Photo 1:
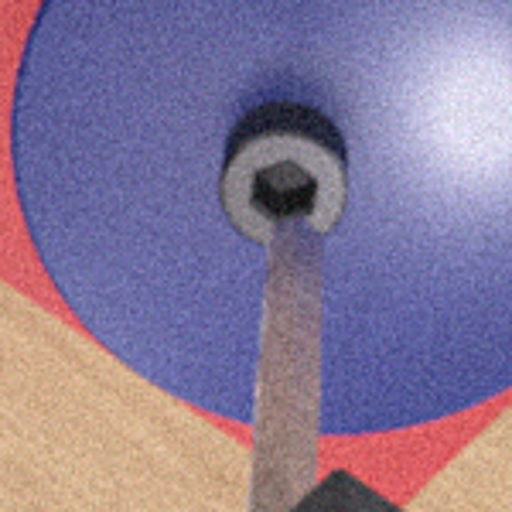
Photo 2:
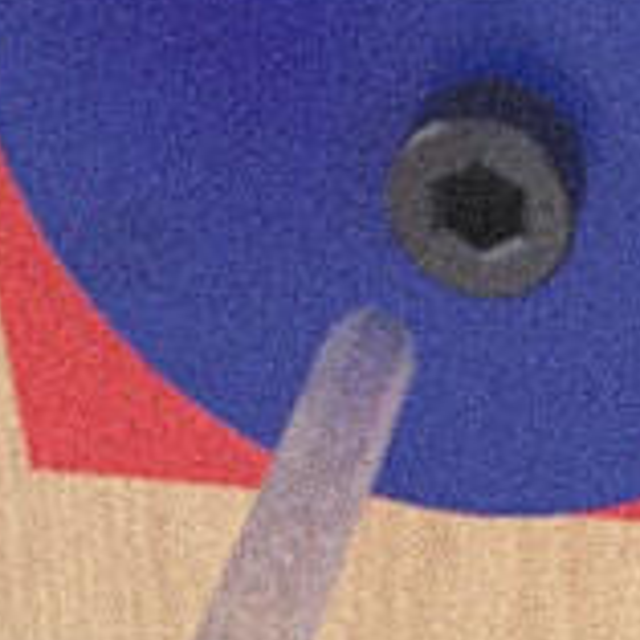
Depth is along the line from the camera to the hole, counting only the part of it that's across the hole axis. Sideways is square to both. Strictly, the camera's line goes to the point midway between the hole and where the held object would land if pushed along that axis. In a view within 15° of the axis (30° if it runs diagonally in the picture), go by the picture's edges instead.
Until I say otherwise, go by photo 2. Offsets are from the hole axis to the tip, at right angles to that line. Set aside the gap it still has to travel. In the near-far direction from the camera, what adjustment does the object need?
Move it nearer the camera.
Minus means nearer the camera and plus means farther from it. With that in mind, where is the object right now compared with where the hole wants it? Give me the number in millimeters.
+2.3 mm
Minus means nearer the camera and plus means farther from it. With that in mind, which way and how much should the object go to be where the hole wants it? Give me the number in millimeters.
-2.3 mm
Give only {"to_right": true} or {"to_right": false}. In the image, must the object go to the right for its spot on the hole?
{"to_right": true}
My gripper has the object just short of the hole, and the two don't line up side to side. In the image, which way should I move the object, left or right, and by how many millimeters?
Right, 3.0 mm
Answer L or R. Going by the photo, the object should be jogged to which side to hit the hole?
R
